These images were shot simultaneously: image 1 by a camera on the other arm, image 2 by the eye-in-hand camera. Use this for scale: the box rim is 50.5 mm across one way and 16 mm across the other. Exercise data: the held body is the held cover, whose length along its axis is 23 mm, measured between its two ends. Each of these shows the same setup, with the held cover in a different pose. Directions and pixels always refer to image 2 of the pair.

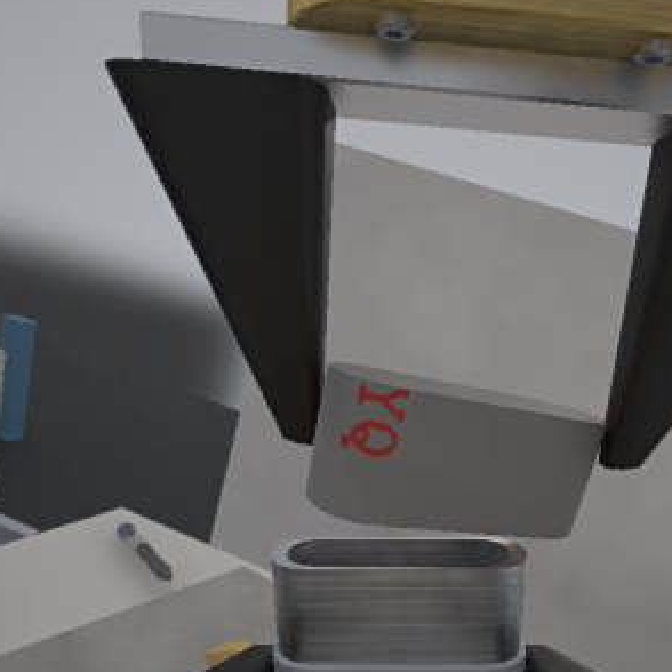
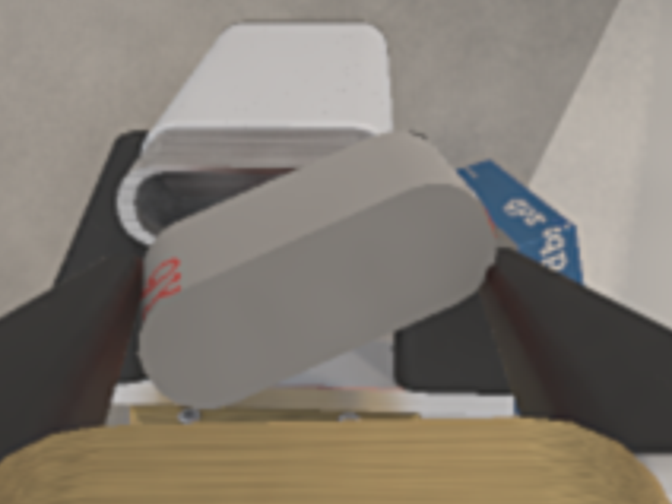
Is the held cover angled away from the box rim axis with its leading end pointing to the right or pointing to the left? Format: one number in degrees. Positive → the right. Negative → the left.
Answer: -12

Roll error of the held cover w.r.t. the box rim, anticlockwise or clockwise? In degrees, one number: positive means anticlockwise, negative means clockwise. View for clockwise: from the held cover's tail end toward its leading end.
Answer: +21

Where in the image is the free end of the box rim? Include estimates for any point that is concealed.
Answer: x=253, y=208

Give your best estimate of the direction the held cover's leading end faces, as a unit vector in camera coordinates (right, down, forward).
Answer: [-0.14, -0.27, 0.95]

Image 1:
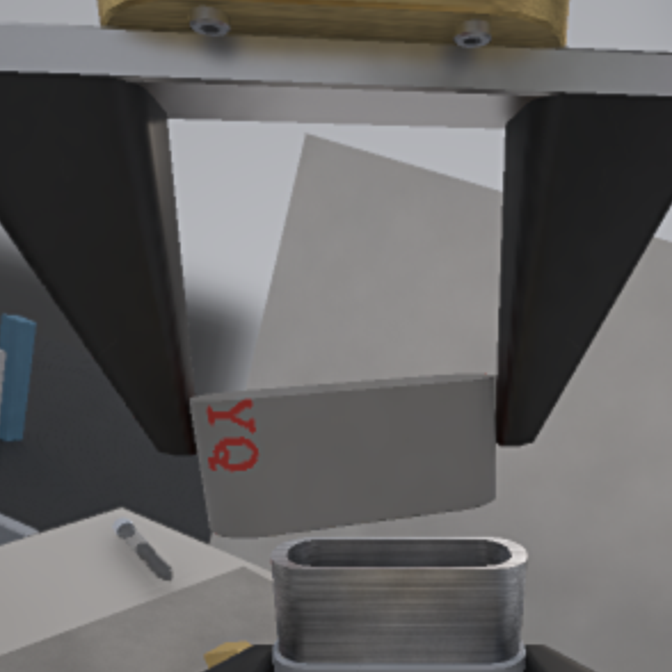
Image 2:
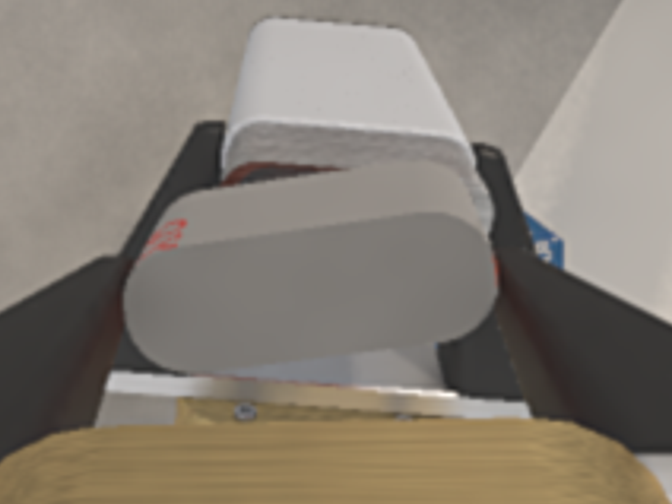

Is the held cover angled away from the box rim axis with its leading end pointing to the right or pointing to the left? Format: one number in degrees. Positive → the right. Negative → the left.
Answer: +3

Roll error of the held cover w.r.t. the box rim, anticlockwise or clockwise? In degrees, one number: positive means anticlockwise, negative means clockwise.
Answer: +15

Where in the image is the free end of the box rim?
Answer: x=355, y=209

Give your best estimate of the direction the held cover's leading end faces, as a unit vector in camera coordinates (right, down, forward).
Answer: [0.05, -0.24, 0.97]
